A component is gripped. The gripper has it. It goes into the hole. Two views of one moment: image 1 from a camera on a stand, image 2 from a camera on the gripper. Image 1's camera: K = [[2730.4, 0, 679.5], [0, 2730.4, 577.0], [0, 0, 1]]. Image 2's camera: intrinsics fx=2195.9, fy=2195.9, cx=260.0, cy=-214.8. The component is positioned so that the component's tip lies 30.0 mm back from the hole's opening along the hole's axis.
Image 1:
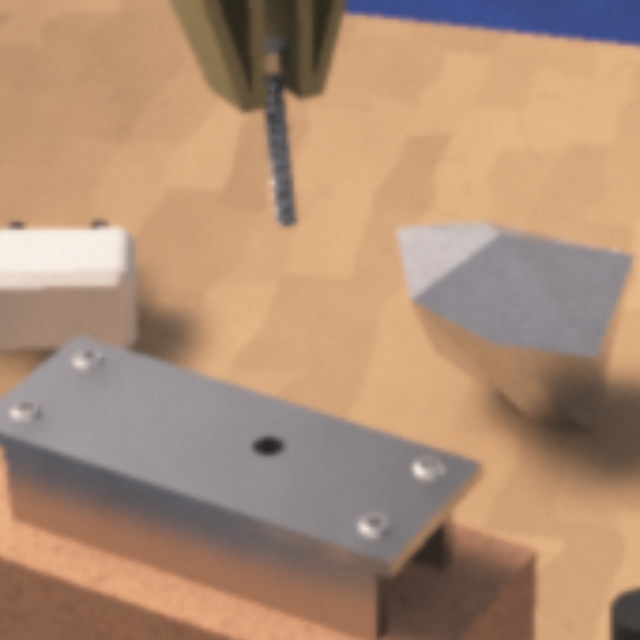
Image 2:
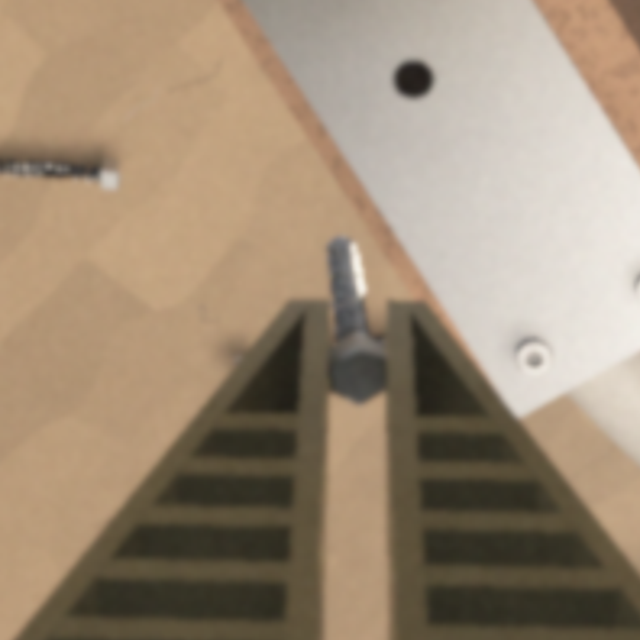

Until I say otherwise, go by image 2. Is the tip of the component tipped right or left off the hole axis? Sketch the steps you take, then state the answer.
Tip at [341, 249]
20 mm back along its center line: [353, 341]
If it were straight, that would be at [338, 342]
The difference has a component of 14.9 px right
At about 11.84 px/mm, that's 14.9 / 11.84 = 1.3 mm
Its tail end leans asin(1.3 / 20) = 4° that way, so its tip points left
Final answer: left
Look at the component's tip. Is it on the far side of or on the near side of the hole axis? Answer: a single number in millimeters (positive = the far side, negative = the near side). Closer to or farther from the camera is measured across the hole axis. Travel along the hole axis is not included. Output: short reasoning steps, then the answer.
Image 2: tip at [341, 249], hole at [413, 79]
Image 1: tip at [286, 222], hole at [268, 446]
Let g be the gap along the axis, d the offset away from image 2's camera, and s the offset to the right in image 2
s ≈ -7.5 mm
In image 2 it looks 15.3 mm out along the axis: 0.31 g + 0.95 d + 0.05 s = 15.3
In image 1 it looks 30.0 mm out along the axis: 0.82 g + 0.51 d - 0.25 s = 30.0
Solving: g = 30.2 mm, d = 6.7 mm
Final answer: 6.7
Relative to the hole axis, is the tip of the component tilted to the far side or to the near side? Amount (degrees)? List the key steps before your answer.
If it were straight, the component would be seen about 22° from end-on
It's seen about 22° from end-on
Its tail end leans 22 - 22 = 0°
Final answer: 0°
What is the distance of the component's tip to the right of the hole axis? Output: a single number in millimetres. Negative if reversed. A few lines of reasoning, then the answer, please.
Tip at [341, 249], hole at [413, 79]
Gap along the axis ≈ 30.0 mm
Pushed straight in, it lands at [343, 140]
Its miss has a component of 70.9 px left
Scale that way ≈ 9.4 px/mm
Offset = 70.9 / 9.4 = 7.5 mm
Final answer: -7.5
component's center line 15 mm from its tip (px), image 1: [276, 125]
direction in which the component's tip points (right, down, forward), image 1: [0.00, 0.77, 0.64]
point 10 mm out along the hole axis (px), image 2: [415, 110]
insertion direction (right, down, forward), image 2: [0.05, -0.18, 0.98]
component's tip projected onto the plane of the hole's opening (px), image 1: [294, 407]
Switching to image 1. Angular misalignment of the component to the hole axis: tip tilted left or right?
right
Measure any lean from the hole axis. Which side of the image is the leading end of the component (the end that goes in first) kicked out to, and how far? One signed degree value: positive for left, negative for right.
-3°
